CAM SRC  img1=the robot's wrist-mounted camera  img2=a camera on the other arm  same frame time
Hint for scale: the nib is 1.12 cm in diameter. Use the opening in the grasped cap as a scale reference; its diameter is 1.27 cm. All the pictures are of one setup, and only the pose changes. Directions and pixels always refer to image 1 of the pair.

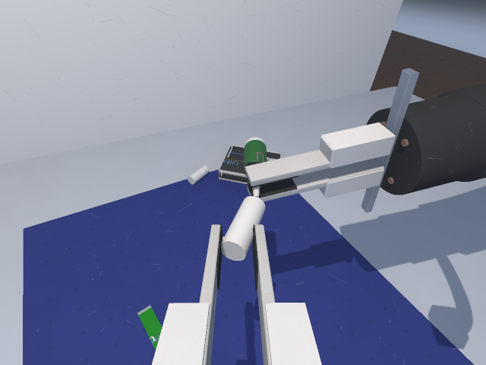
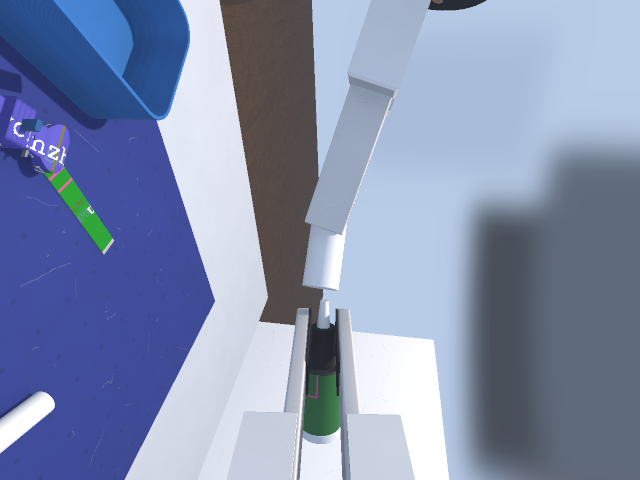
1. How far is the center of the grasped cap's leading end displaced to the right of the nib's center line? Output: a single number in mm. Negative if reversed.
-1.4
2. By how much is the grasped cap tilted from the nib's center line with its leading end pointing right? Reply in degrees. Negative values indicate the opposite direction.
18
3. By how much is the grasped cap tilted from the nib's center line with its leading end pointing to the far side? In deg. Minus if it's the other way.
5
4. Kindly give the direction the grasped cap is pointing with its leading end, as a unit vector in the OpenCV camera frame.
[0.33, -0.57, 0.75]

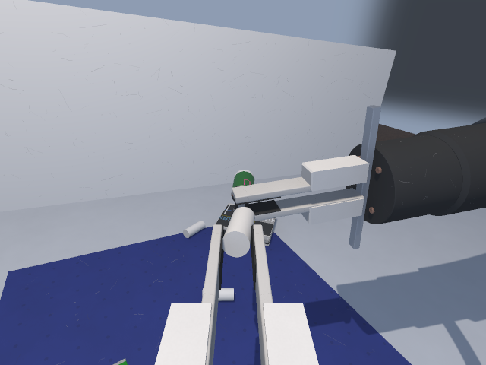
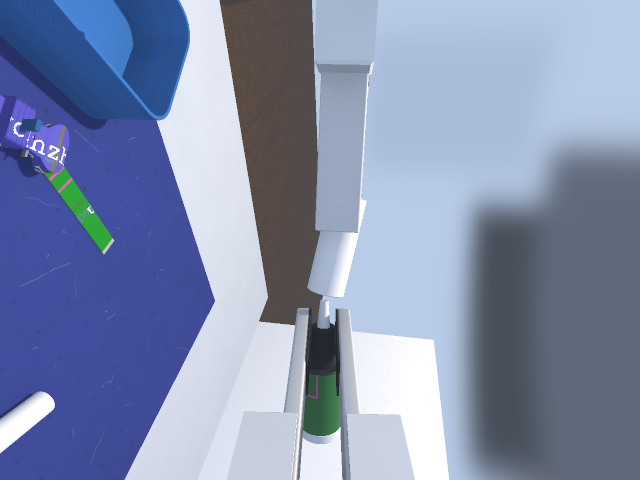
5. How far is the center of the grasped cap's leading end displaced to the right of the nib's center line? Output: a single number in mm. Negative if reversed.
2.4
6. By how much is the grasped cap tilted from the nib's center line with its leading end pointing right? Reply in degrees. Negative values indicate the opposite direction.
4
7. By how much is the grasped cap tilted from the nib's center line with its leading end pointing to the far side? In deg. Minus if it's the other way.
11
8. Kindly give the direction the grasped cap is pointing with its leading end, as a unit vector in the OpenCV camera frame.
[0.11, -0.24, 0.96]

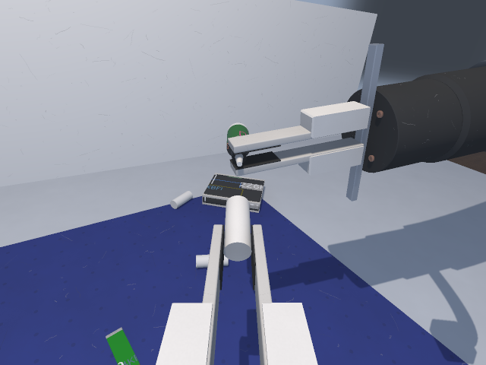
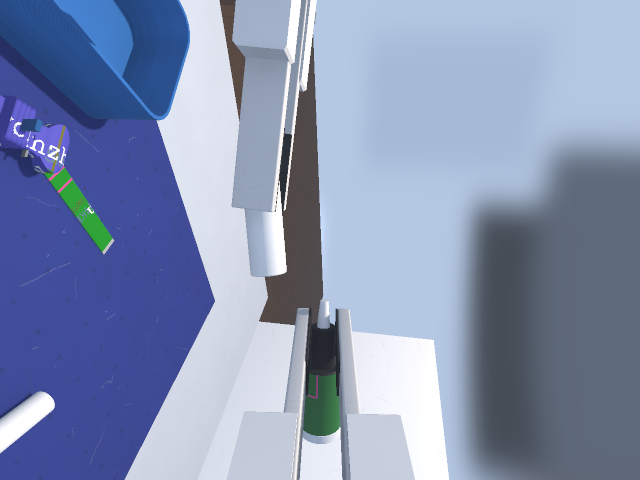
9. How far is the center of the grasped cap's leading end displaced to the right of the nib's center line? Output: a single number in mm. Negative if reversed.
-2.1
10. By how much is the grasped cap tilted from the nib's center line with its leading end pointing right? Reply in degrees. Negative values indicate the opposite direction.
1
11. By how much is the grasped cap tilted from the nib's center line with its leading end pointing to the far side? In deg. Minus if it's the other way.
-6
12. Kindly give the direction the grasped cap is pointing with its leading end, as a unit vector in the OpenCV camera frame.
[-0.01, -0.58, 0.81]

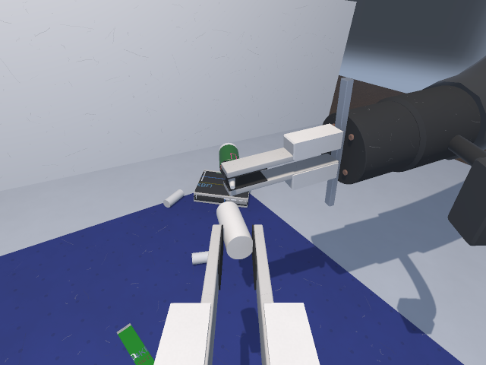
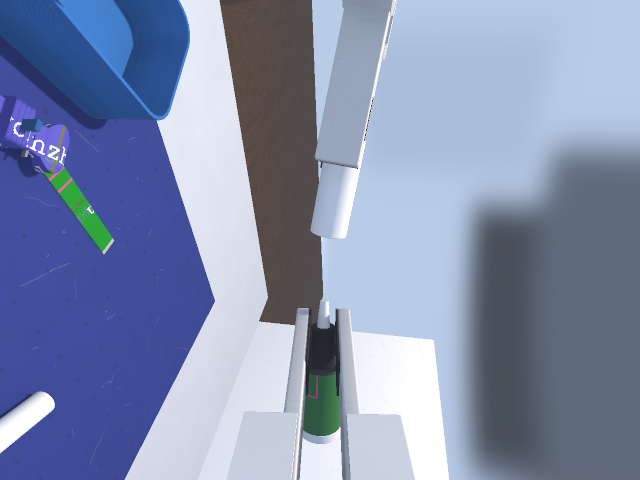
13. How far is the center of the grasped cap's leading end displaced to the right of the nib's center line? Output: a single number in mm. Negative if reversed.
-5.1
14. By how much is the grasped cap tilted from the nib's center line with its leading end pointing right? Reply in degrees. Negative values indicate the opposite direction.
-8
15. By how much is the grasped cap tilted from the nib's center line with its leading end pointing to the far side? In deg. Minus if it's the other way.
9
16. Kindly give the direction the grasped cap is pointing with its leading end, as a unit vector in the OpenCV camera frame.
[-0.22, -0.40, 0.89]

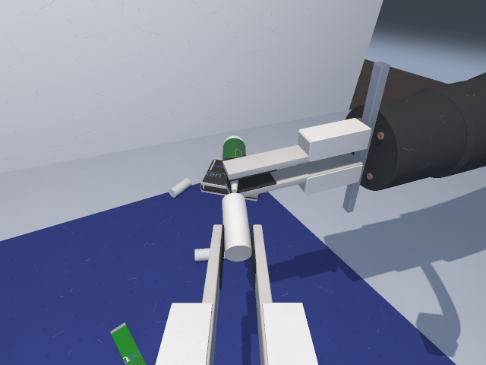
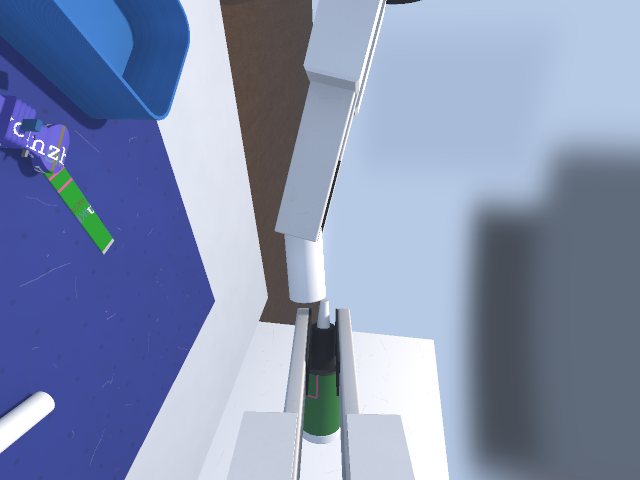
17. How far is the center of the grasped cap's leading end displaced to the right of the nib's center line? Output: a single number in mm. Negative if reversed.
-0.5
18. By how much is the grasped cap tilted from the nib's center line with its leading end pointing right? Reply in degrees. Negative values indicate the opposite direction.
-4
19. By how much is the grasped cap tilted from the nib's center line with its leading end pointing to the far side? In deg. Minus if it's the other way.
-5
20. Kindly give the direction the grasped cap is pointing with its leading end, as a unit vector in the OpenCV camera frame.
[-0.09, -0.67, 0.74]
